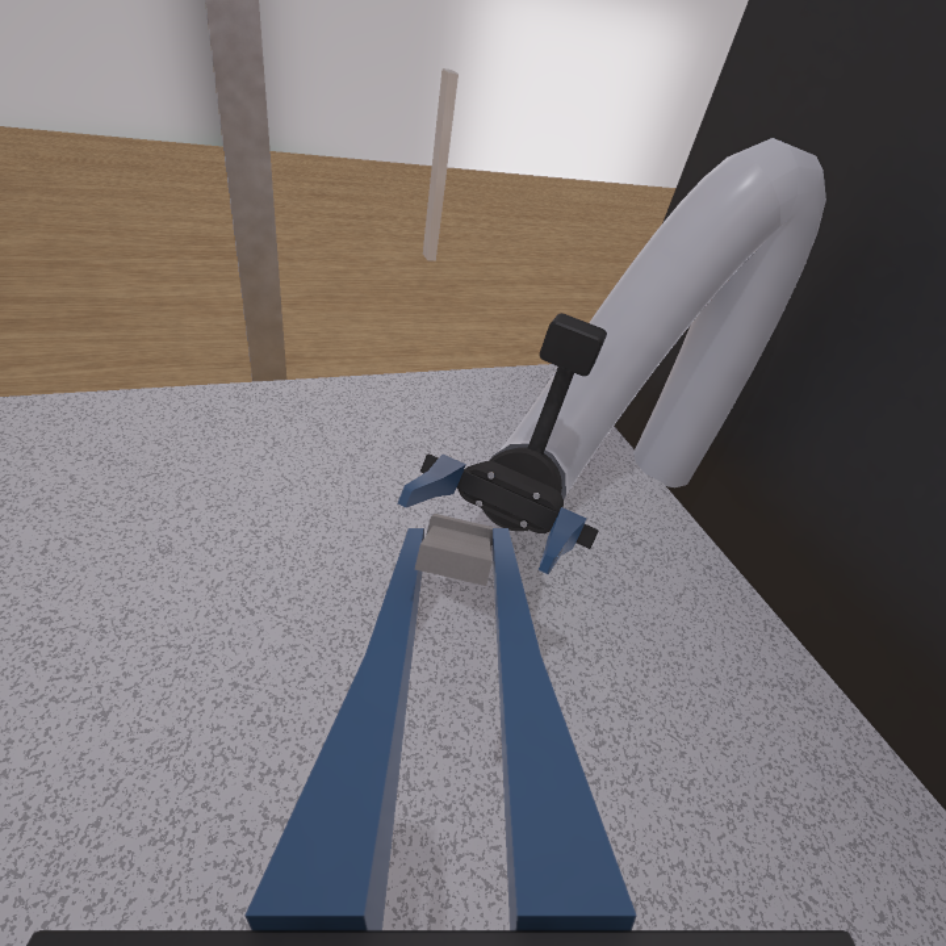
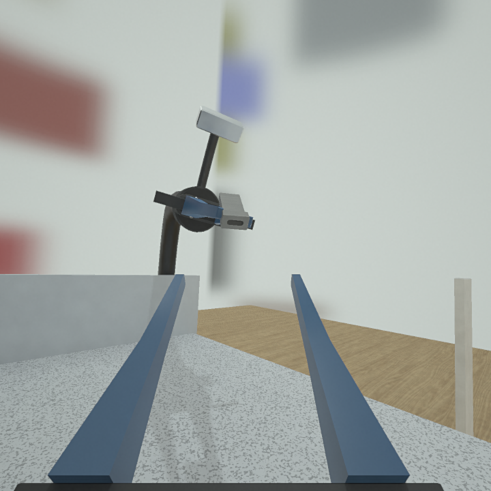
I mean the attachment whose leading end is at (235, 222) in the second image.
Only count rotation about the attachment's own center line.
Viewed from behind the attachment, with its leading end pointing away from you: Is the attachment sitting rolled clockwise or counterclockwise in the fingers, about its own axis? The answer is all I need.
Clockwise
